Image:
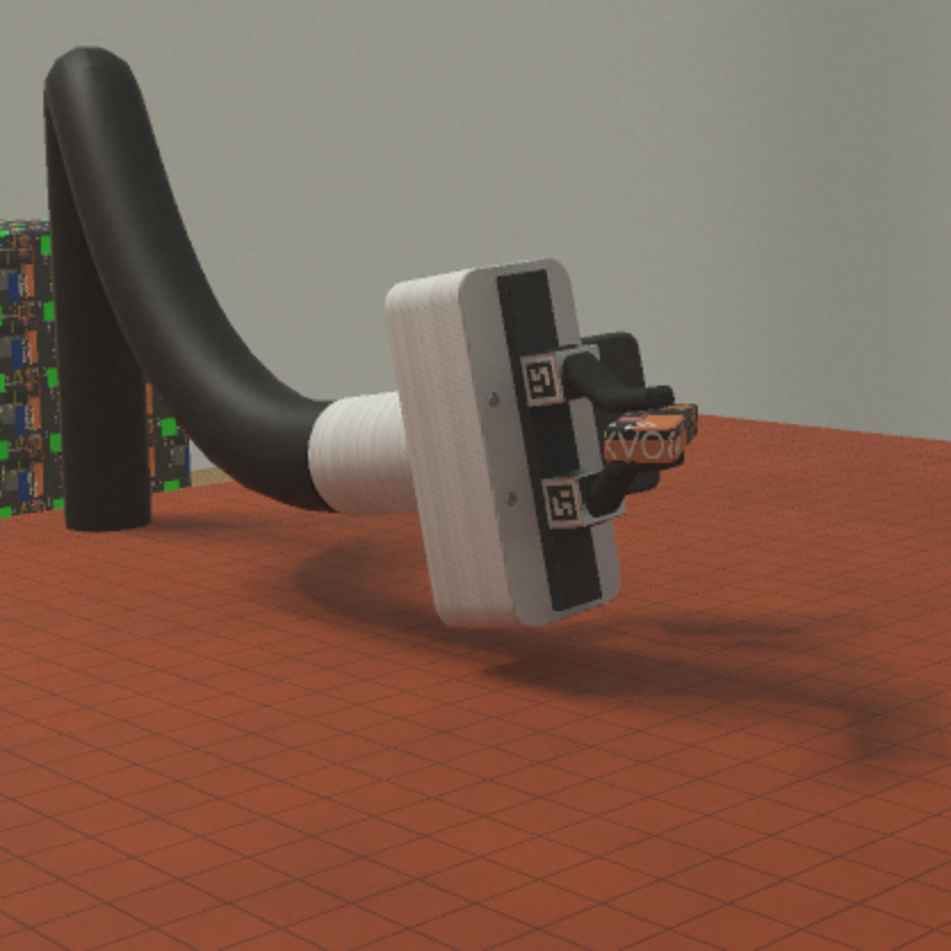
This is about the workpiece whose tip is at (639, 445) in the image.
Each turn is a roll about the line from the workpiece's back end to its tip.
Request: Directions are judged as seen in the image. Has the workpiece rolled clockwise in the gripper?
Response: Yes
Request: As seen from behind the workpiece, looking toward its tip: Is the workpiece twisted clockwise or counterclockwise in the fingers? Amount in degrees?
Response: Counterclockwise, 9°
